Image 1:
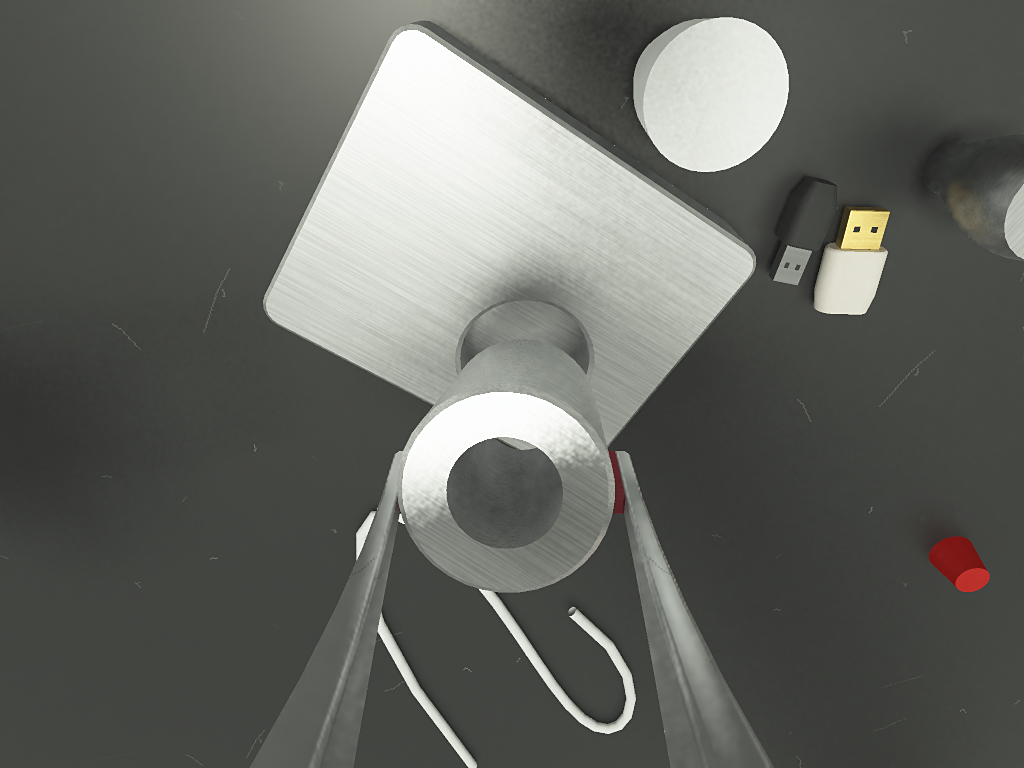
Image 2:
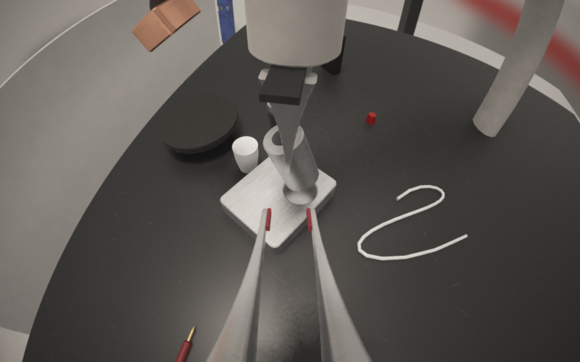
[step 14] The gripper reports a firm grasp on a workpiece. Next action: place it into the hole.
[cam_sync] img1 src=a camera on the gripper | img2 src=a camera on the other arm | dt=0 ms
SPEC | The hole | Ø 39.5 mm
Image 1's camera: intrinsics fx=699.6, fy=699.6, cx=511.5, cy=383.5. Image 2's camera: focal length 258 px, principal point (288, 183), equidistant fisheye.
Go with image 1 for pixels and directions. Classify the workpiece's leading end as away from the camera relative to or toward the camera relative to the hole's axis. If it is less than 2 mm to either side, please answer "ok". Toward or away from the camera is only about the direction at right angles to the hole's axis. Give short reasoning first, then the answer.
Image 1: tip at (522, 412), hole at (524, 362)
Image 2: tip at (301, 175), hole at (300, 189)
Let g be the gap along the axis, d the offset away from image 1's camera, and s the offset to the right in image 1
s ≈ -1.1 mm
In image 1 it looks 13.1 mm out along the axis: 0.46 g + 0.89 d = 13.1
In image 2 it looks 15.1 mm out along the axis: 0.55 g - 0.01 d + 0.84 s = 15.1
Solving: g = 29.1 mm, d = -0.3 mm
Answer: ok
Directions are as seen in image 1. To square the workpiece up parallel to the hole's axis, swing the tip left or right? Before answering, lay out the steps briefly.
Tip at (522, 412)
50 mm back along its center line: (509, 469)
If it were straight, that would be at (525, 540)
The difference has a component of 13.6 px left
At about 4.98 px/mm, that's 13.6 / 4.98 = 2.7 mm
Its back end leans asin(2.7 / 50) = 3° that way, so its tip points right
Answer: Left
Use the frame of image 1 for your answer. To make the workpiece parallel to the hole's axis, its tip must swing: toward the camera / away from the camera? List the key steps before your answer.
If it were straight, the workpiece would be seen about 32° from end-on
It's seen about 13° from end-on
Its back end leans 32 - 13 = 19° toward the camera, so its tip points away from the camera
Answer: Toward
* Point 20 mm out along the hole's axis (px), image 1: (526, 396)
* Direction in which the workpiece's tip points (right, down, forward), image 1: [0.07, -0.19, 0.98]
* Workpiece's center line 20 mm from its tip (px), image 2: (296, 164)
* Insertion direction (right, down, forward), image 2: [-0.02, 0.56, 0.83]
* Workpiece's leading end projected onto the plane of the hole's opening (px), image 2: (299, 190)
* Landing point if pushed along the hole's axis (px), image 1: (521, 361)
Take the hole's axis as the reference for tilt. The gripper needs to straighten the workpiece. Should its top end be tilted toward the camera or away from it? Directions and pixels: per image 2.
away
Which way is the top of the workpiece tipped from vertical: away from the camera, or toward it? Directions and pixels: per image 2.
toward
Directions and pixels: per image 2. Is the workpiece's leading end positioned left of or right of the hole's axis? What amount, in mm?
0.5 mm left
